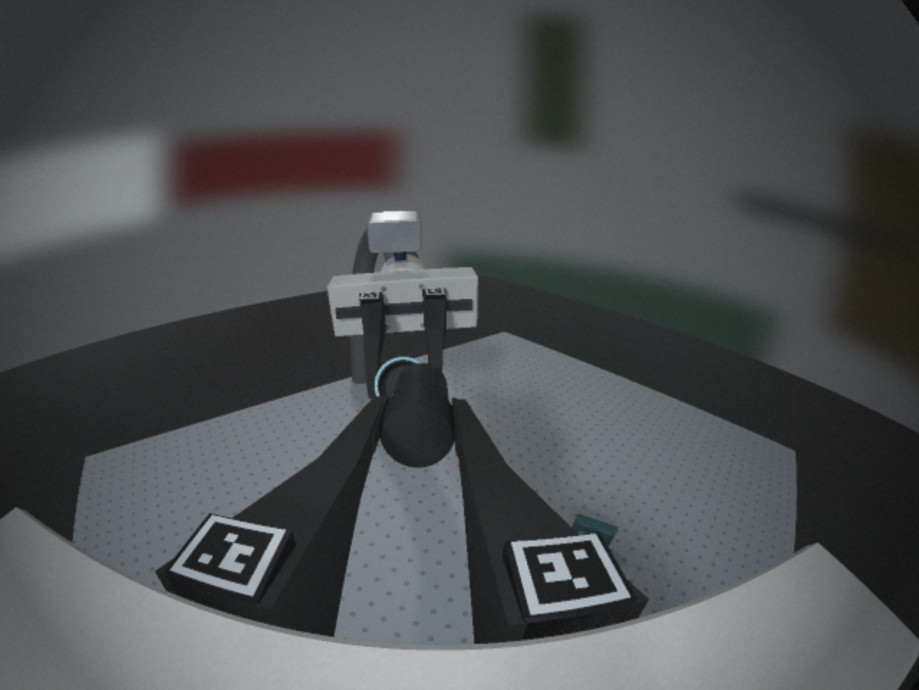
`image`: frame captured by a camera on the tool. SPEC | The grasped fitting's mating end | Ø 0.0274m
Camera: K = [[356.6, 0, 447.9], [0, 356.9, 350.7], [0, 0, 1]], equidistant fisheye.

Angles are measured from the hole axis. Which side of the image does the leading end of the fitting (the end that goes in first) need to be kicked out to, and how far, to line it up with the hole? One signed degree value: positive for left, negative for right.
2°
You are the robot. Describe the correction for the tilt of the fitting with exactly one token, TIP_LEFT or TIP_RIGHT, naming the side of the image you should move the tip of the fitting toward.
TIP_LEFT
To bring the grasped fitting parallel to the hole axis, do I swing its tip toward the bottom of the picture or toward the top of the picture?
Down
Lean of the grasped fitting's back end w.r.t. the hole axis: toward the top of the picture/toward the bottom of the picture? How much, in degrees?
Down, 28°
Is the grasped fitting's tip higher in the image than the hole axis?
No
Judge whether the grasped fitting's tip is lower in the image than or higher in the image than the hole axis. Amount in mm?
Lower, 2 mm
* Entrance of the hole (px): (403, 384)
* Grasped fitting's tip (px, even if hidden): (422, 386)
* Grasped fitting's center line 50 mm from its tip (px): (418, 425)
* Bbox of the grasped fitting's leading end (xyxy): [398, 363, 445, 408]
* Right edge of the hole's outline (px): (427, 385)
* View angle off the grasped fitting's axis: 19°
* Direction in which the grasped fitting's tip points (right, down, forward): [-0.04, -0.23, 0.97]
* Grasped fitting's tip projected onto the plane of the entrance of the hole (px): (422, 388)
